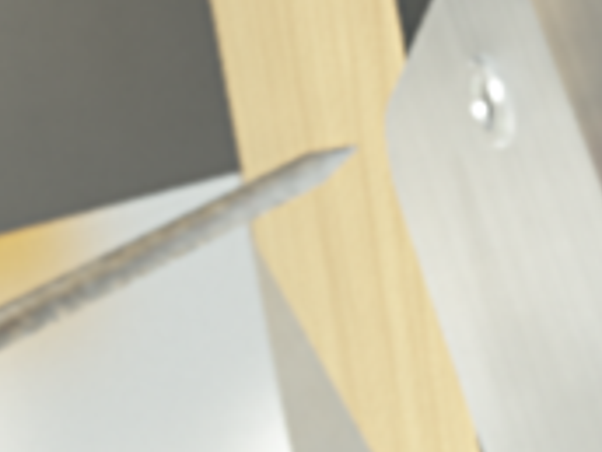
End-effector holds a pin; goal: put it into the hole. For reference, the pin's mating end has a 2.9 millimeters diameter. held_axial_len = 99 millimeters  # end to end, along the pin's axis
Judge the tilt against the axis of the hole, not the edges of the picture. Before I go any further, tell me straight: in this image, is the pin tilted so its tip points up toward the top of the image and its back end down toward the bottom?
Yes

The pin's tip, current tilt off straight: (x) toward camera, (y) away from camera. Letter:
y

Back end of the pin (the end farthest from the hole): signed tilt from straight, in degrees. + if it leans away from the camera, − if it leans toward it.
-17°

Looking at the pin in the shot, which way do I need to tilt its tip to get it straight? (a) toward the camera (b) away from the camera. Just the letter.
a

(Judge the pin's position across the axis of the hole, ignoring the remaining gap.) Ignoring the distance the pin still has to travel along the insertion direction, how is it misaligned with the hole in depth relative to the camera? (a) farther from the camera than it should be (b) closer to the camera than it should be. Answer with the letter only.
a

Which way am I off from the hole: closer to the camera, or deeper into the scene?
Deeper into the scene.

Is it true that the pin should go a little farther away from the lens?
No

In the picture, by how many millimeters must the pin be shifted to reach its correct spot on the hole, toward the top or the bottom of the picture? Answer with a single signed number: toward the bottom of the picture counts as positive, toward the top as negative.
-1 mm
